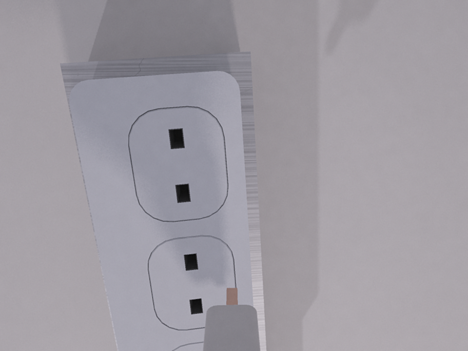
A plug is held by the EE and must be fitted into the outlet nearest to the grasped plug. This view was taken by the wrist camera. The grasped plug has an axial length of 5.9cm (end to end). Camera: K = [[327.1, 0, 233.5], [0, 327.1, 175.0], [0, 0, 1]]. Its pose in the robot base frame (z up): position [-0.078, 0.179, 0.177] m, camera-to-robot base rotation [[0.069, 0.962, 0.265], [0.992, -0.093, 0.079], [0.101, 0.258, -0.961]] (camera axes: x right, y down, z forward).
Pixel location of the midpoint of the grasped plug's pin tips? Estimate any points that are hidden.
[232, 315]
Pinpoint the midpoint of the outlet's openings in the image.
[193, 284]
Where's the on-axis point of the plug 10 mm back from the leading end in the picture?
[233, 337]
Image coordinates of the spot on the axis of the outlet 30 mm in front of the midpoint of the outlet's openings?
[192, 335]
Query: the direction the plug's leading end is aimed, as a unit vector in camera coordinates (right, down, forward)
[-0.01, -0.41, 0.91]
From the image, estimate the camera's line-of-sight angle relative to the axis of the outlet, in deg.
33°
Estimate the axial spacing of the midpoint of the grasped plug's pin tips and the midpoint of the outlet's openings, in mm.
18.3 mm
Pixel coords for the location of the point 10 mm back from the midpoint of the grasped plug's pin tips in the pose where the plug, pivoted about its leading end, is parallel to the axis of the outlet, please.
[235, 333]
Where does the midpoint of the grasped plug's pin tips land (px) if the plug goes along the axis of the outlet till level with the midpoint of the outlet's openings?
[228, 287]
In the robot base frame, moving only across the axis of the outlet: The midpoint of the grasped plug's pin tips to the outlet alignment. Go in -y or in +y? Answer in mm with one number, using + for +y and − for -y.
-15.1
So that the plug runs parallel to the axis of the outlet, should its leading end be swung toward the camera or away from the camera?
Away
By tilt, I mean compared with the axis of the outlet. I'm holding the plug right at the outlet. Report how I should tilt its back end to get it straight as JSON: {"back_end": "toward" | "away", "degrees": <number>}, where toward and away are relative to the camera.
{"back_end": "toward", "degrees": 9}
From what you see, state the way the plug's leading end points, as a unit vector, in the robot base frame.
[-0.15, 0.11, -0.98]
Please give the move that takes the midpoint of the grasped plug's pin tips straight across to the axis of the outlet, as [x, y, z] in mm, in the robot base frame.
[-3.4, -15.1, 0.0]
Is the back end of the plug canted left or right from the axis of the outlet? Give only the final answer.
Left
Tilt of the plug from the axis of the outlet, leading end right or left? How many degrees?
Right, 6°
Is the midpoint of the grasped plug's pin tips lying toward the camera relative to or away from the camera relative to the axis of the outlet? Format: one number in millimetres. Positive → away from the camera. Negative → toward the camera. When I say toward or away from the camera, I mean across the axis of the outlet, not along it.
2.9
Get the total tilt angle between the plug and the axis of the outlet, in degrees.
11°
